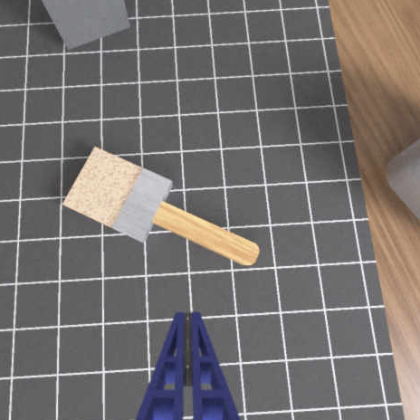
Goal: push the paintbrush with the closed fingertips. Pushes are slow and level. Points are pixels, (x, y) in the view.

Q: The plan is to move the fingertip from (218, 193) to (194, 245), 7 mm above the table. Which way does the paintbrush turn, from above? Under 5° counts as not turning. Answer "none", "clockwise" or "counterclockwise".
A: clockwise
